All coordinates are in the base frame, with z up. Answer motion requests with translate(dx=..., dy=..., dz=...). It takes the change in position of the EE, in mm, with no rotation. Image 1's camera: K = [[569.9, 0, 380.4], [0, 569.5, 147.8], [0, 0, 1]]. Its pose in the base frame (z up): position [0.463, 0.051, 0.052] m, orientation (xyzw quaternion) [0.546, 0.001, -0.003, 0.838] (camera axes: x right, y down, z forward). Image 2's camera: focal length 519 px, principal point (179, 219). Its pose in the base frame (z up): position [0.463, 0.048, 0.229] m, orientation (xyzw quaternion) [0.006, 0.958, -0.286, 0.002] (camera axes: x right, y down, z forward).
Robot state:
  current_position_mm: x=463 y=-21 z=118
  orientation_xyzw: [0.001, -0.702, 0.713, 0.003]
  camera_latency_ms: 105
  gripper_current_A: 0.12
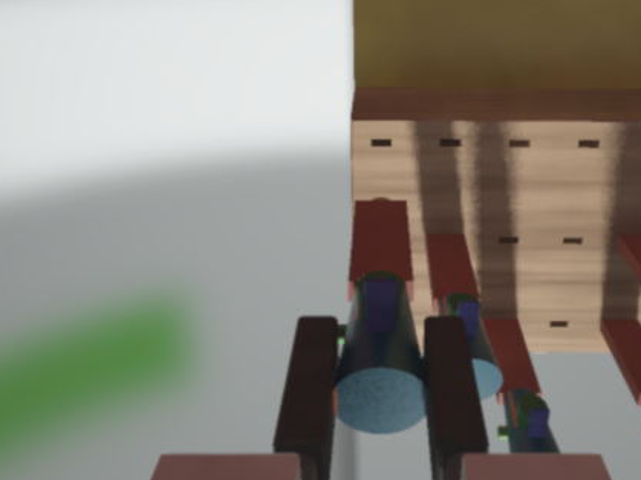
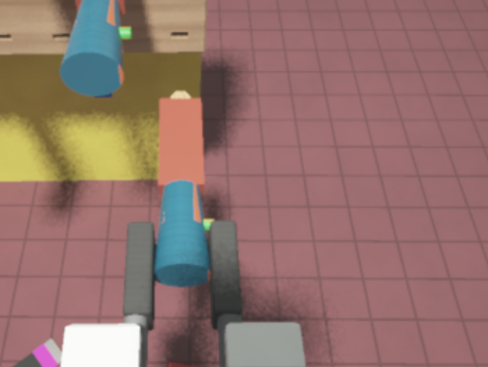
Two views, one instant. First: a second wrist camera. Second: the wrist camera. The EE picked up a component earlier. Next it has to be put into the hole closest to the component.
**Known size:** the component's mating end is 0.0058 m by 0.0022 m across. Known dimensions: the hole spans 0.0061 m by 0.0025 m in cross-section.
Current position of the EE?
x=463 y=-21 z=118
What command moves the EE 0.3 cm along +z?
translate(dx=0, dy=0, dz=3)
